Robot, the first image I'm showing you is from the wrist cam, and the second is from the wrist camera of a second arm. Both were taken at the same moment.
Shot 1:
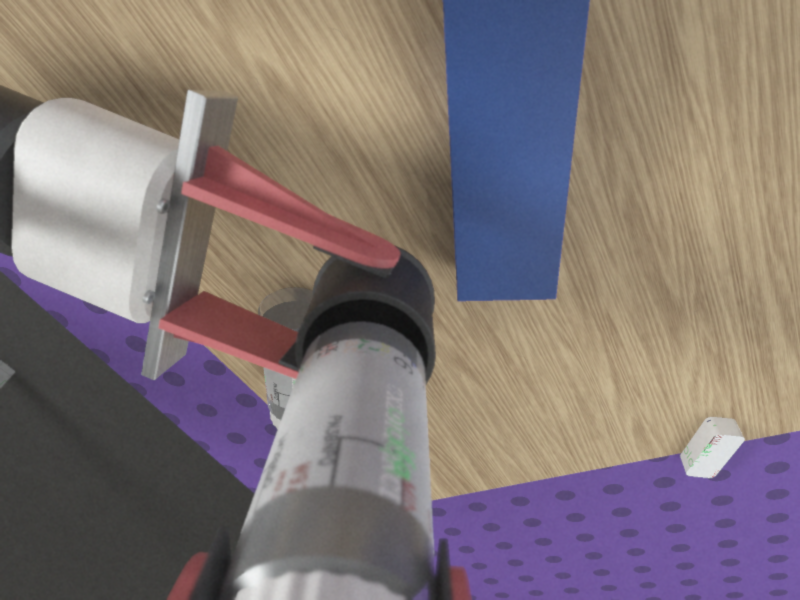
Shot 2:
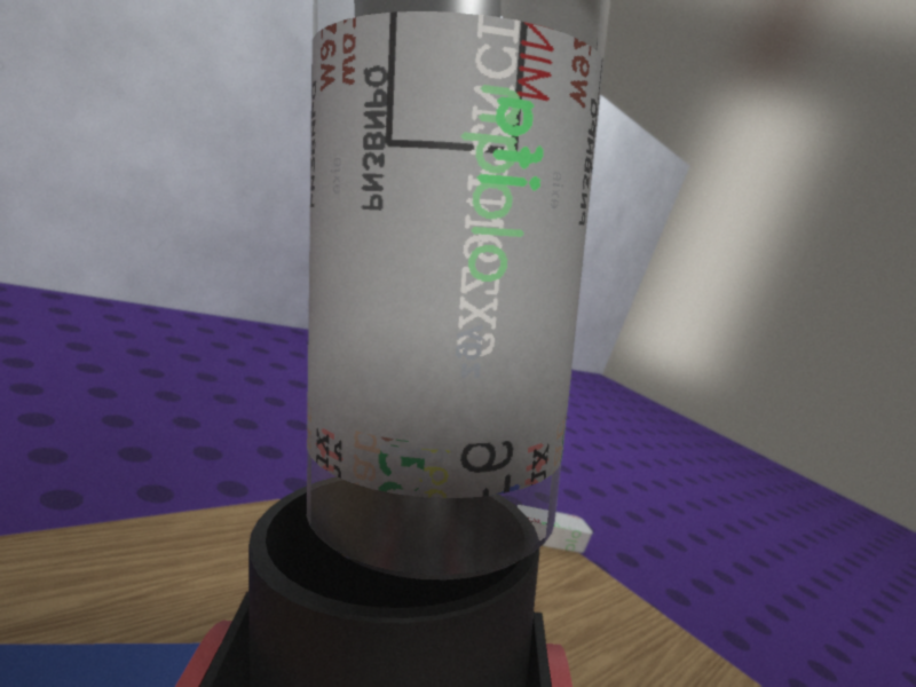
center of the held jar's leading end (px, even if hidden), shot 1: [363, 373]
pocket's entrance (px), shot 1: [365, 356]
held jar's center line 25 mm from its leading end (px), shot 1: [356, 424]
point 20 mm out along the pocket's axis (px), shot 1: [359, 393]
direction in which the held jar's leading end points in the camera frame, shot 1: [0.01, -0.43, 0.90]
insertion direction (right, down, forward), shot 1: [0.01, -0.43, 0.90]
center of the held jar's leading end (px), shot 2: [431, 515]
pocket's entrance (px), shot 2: [398, 527]
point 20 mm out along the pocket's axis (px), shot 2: [404, 404]
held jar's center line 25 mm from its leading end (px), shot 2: [440, 361]
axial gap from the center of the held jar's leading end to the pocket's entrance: 1.7 mm
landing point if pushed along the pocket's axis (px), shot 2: [430, 525]
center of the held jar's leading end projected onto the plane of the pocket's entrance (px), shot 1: [364, 370]

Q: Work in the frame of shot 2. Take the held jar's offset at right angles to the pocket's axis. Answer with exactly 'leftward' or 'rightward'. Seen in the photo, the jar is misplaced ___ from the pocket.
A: rightward

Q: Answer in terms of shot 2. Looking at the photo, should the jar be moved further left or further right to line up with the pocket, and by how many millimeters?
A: Further left, 5.1 mm

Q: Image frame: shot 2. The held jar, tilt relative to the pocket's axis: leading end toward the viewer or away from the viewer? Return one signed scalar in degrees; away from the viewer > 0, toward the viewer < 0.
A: 0

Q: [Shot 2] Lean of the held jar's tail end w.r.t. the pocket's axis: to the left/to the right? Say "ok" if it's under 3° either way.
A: ok

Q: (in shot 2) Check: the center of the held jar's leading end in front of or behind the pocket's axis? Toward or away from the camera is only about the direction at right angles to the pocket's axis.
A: behind

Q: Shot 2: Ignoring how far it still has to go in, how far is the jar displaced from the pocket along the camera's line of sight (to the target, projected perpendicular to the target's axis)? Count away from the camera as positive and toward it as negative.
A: +0.9 mm
